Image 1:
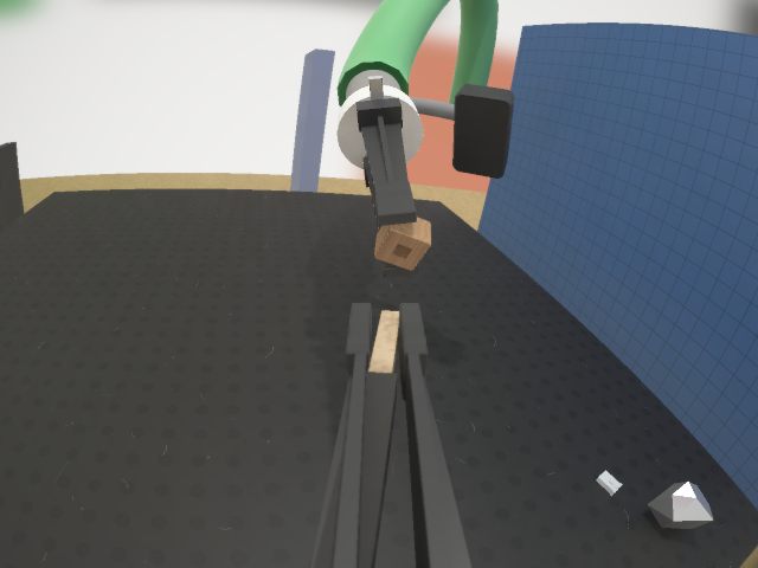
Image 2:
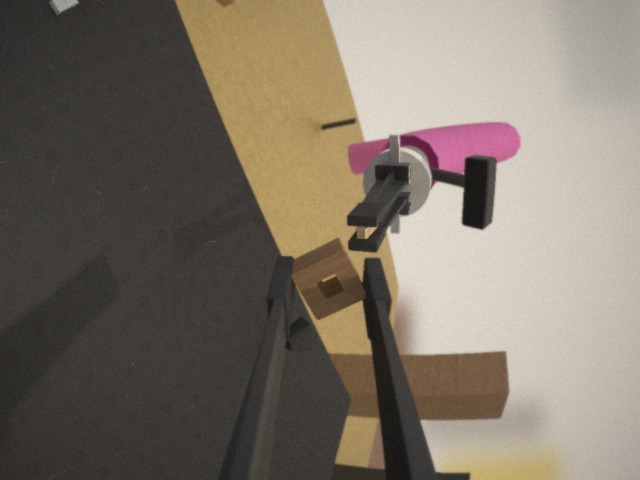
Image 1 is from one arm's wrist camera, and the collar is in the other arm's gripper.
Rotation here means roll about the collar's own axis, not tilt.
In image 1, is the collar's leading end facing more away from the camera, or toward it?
toward

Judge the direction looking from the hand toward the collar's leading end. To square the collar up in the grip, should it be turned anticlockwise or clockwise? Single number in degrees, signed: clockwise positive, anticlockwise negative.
+27

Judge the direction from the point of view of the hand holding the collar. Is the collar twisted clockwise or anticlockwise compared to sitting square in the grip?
anticlockwise

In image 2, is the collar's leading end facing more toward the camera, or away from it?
away

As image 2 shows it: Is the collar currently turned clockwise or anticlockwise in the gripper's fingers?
anticlockwise

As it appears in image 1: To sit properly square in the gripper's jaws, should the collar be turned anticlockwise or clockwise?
anticlockwise
